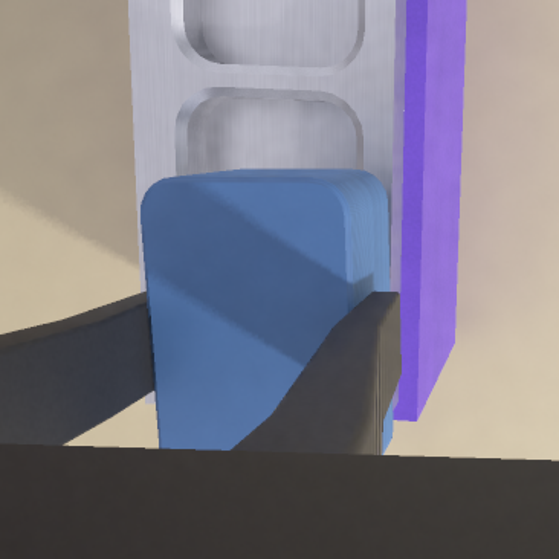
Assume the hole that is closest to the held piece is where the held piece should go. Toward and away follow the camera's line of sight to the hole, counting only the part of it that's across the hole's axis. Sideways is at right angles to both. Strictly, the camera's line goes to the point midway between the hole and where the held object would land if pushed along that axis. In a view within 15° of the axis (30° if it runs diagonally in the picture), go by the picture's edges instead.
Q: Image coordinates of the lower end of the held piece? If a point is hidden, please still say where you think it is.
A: (306, 316)
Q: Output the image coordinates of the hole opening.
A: (269, 240)
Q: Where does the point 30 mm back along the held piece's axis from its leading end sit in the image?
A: (256, 353)
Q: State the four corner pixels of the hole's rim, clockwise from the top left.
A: (182, 94), (355, 101), (352, 379), (190, 369)
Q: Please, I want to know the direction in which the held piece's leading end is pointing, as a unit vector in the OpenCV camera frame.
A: [0.08, -0.20, 0.98]
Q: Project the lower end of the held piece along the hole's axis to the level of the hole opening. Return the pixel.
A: (336, 294)
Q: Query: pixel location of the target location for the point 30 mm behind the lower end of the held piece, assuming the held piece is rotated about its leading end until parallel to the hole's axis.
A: (256, 353)
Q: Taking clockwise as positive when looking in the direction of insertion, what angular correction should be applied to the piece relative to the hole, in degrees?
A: 2°
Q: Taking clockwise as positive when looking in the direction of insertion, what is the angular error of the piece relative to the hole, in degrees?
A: -2°
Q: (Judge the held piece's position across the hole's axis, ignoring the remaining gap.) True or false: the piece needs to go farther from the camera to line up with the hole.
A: True
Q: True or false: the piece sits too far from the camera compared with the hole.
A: False
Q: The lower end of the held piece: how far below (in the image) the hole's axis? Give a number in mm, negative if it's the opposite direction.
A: 17.9
